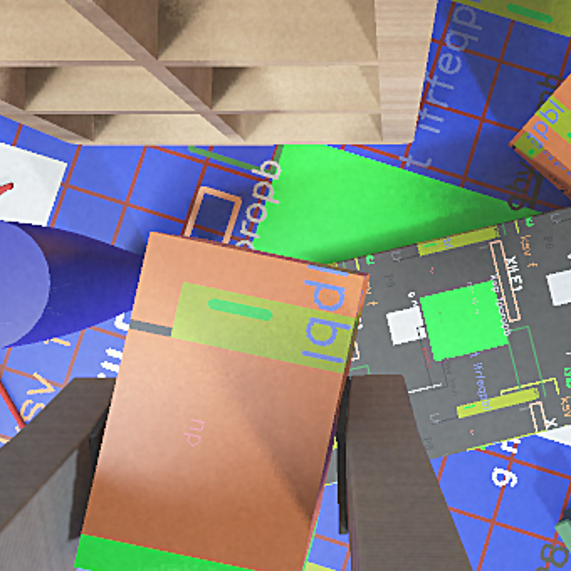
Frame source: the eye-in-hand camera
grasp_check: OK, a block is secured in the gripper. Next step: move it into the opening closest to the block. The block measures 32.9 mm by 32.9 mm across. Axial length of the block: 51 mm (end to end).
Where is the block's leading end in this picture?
(273, 255)
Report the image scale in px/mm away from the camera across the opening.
1.2
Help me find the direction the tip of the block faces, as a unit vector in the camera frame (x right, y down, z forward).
[0.21, -0.98, 0.06]
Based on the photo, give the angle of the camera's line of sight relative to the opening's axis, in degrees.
77°
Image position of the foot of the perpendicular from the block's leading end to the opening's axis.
(284, 256)
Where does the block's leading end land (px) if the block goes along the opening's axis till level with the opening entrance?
(274, 77)
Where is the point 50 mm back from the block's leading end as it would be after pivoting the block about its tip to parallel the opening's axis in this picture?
(271, 554)
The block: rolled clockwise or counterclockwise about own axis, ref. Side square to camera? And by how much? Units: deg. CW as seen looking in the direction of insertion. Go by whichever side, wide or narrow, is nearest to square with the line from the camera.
Counterclockwise, 8°
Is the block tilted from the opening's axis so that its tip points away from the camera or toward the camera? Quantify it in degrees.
Toward, 2°
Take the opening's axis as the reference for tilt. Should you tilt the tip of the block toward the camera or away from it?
away
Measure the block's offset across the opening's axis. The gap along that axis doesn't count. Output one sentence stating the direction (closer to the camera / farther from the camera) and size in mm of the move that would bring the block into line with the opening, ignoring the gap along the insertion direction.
Move it 9.6 mm farther from the camera.
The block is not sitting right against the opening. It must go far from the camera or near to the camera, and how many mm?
Far from the camera, by 9.6 mm.
